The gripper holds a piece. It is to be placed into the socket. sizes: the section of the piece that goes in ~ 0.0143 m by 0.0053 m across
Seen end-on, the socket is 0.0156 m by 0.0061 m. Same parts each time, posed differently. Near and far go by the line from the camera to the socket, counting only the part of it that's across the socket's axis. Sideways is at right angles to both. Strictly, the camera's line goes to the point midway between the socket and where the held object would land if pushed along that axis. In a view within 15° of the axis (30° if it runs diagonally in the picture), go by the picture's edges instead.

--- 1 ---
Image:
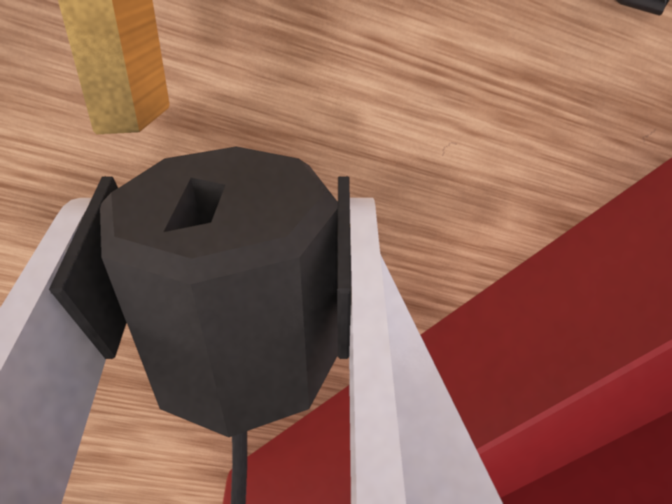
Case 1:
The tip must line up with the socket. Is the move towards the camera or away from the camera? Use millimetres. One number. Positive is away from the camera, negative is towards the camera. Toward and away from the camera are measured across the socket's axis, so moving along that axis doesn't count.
-7
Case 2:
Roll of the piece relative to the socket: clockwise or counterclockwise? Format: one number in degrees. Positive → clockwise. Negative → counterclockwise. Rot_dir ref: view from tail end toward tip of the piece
7
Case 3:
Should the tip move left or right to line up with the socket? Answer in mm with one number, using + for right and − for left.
6

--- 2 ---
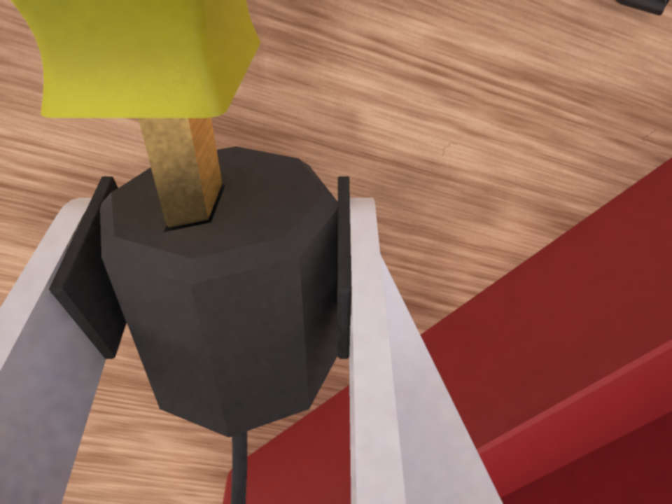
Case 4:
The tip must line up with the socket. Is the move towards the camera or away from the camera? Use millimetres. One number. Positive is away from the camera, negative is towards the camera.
0
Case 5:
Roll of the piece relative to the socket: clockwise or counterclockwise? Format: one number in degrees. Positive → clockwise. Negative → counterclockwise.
0
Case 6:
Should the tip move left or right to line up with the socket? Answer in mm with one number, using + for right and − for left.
0

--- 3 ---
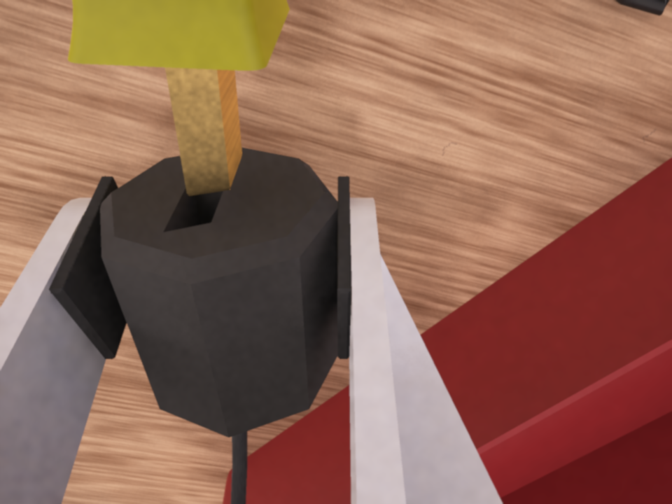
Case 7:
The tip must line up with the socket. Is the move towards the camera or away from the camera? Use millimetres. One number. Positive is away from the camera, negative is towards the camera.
1
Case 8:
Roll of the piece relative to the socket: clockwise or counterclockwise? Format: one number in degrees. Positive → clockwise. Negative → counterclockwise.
0
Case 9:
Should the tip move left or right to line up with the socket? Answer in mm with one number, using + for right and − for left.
-4

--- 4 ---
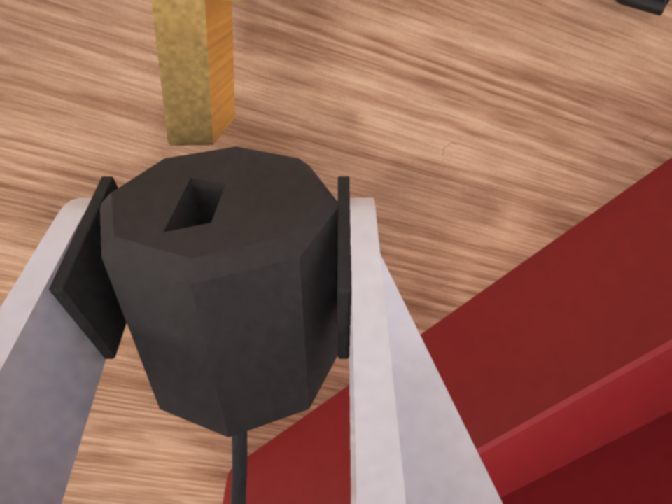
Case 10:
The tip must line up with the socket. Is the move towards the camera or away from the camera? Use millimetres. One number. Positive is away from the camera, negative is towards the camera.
-2
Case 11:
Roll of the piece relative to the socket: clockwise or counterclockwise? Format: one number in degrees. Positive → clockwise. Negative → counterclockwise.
6
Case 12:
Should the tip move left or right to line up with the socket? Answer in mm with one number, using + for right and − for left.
-3

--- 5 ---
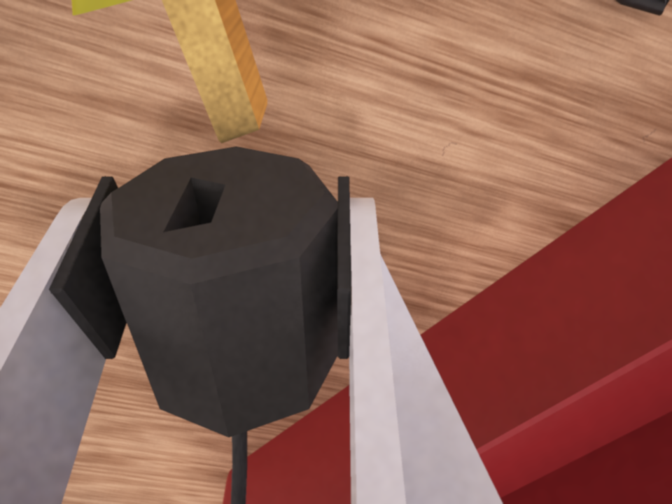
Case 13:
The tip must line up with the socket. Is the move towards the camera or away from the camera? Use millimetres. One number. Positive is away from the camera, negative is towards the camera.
-3
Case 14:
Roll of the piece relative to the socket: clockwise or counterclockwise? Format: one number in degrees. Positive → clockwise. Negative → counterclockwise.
0
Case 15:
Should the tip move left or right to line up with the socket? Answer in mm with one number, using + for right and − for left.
-9

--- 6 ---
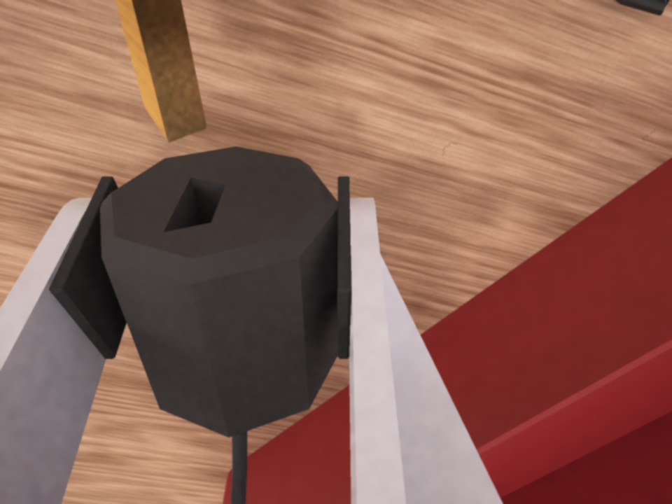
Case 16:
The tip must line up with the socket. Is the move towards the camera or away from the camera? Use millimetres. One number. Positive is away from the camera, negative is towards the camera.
2
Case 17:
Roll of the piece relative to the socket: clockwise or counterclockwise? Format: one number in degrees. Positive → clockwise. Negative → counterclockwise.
-29
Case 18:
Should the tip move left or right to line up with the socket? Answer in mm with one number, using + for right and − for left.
1

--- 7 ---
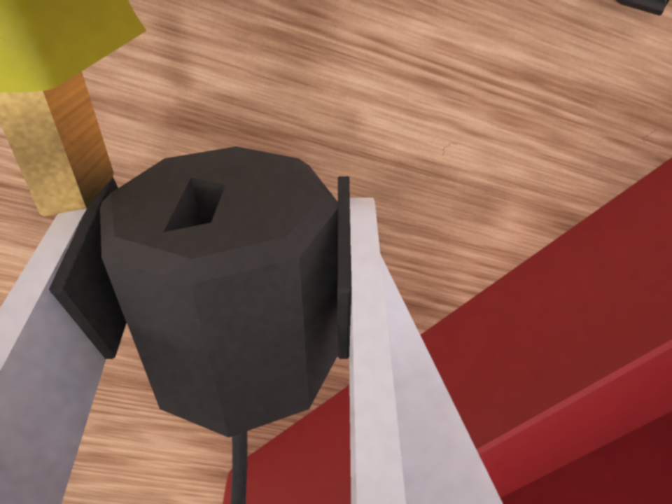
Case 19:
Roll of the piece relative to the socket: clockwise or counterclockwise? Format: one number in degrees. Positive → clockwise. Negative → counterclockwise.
0
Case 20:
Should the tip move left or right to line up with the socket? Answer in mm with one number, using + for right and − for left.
15

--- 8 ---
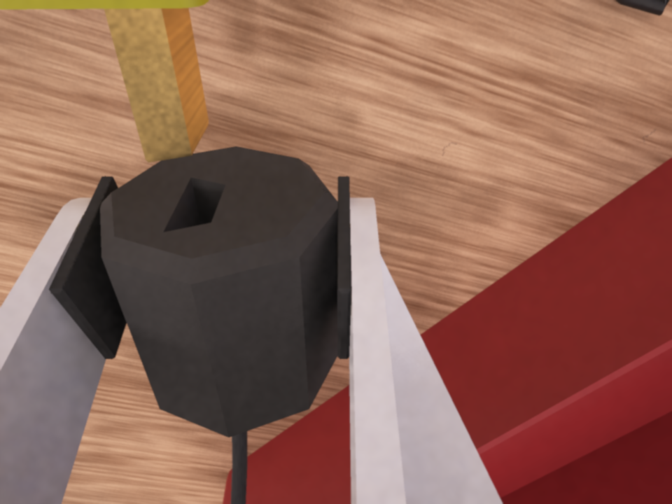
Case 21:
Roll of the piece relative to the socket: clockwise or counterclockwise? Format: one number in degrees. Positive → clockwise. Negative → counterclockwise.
0
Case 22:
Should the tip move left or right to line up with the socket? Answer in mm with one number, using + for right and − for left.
0
